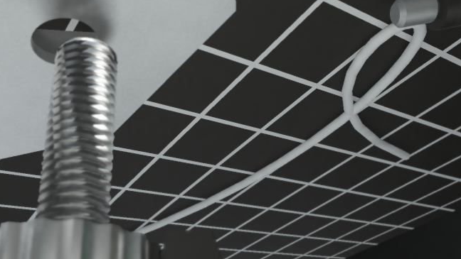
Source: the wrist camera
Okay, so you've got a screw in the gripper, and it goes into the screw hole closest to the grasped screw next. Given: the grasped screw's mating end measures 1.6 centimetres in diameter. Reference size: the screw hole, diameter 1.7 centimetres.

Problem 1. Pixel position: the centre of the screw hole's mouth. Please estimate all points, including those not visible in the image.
(64, 43)
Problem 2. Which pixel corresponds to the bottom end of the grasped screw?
(87, 57)
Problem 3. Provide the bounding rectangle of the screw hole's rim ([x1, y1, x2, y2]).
[30, 18, 98, 65]
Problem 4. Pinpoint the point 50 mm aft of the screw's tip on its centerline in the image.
(70, 243)
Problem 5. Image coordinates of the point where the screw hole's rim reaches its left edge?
(30, 44)
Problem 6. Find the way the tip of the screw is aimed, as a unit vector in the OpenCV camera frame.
[0.00, -0.88, 0.47]
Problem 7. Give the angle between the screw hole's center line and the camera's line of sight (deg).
46 deg
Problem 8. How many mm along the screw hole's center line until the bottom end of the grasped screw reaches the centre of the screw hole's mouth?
3.9 mm
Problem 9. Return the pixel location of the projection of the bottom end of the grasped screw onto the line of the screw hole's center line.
(65, 54)
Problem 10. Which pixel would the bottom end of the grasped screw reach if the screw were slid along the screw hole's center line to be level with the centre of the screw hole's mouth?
(85, 45)
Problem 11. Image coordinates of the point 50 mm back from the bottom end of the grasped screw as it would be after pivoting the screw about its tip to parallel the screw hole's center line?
(104, 240)
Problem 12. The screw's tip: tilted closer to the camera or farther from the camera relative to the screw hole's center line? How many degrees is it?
closer, 1 deg
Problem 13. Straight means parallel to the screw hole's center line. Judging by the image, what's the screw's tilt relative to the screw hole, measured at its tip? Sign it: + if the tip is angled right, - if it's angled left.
8°
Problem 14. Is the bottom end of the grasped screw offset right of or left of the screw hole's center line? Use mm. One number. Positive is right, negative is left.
5.3
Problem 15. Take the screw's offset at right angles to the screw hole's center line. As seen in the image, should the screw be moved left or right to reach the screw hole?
Left
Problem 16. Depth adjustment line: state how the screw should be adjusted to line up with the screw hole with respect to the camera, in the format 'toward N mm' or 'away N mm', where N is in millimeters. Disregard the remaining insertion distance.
toward 1.2 mm
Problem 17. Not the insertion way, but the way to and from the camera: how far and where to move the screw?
1.2 mm closer to the camera
